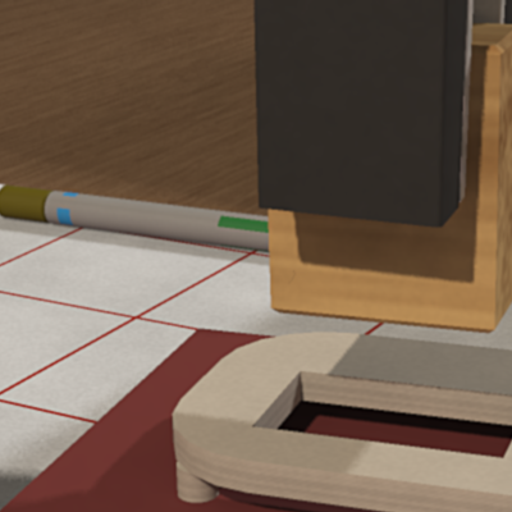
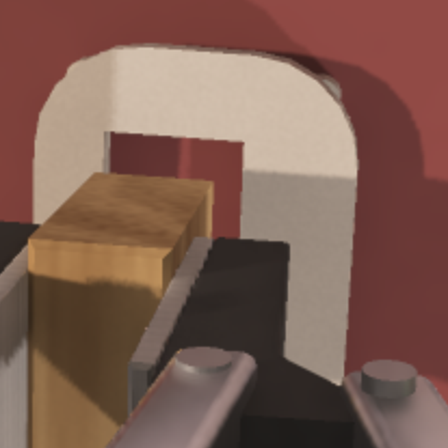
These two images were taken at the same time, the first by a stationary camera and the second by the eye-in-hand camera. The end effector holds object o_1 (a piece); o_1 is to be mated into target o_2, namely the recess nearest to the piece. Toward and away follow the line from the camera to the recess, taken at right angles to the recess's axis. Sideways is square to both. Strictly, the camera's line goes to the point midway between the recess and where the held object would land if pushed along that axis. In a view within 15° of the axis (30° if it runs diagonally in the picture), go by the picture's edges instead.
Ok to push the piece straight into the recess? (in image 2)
Yes. It's lined up and straight, so push it straight in.
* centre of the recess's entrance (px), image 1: (395, 411)
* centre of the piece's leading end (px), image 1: (396, 304)
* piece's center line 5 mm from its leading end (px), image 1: (396, 265)
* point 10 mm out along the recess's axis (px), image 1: (395, 335)
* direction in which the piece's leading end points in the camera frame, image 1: [0.02, 0.94, 0.34]
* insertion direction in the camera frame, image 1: [0.01, 0.94, 0.35]
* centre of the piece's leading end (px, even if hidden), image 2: (152, 280)
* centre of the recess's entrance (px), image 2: (170, 249)
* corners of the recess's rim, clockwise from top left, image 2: (103, 131), (244, 141), (233, 362), (99, 352)
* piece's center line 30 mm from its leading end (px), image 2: (101, 363)
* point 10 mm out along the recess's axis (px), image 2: (157, 270)
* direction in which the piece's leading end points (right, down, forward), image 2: [-0.02, -0.26, 0.96]
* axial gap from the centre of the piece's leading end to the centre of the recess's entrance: 13.9 mm
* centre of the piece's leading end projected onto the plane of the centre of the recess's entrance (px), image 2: (170, 250)
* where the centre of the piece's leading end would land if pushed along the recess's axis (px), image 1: (396, 411)
